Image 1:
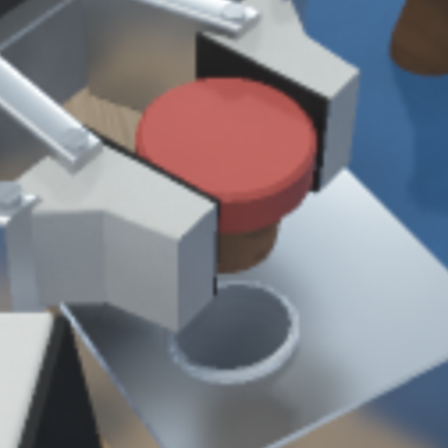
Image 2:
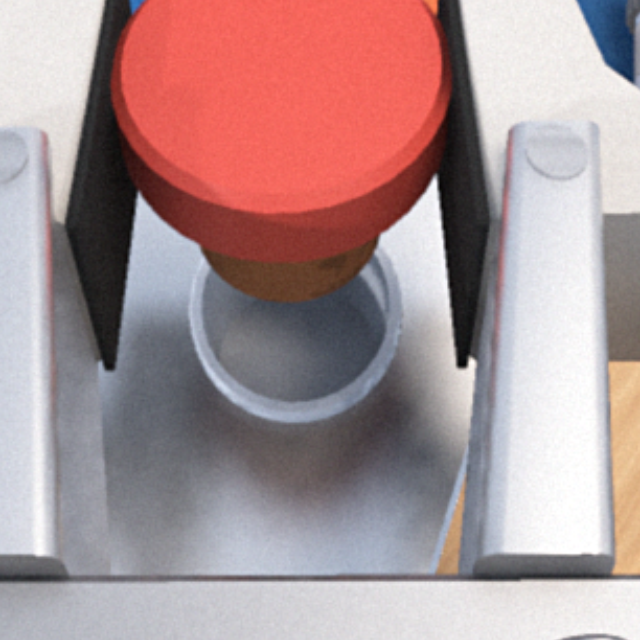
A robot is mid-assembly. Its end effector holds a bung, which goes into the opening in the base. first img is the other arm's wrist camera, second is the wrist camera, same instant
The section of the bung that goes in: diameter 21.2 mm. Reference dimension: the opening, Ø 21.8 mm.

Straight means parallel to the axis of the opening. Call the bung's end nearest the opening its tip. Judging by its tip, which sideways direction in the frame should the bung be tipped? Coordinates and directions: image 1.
Right

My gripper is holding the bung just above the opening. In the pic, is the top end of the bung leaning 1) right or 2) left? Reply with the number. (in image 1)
1

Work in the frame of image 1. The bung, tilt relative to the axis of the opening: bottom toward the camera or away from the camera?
away

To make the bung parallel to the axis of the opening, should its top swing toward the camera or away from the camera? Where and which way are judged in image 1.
away

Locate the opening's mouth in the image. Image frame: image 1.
(232, 325)

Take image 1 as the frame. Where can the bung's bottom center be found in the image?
(222, 233)

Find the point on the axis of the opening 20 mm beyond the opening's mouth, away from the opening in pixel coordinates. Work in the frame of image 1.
(224, 247)

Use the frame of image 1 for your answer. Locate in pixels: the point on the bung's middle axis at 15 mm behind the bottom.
(225, 173)

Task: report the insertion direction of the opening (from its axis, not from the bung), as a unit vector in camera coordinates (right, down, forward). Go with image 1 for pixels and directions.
[-0.01, 0.77, 0.63]

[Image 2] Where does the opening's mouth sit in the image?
(295, 301)

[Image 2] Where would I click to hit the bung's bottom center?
(288, 212)

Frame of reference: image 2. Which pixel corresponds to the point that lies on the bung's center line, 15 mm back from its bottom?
(284, 120)

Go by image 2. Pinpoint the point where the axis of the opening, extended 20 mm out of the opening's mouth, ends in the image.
(289, 226)

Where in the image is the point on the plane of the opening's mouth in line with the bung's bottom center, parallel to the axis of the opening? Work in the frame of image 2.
(295, 301)

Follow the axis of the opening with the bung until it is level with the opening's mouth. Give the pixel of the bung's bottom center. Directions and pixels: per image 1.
(232, 325)

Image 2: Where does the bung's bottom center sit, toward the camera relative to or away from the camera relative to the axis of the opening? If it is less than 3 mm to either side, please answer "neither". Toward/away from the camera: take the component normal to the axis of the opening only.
neither
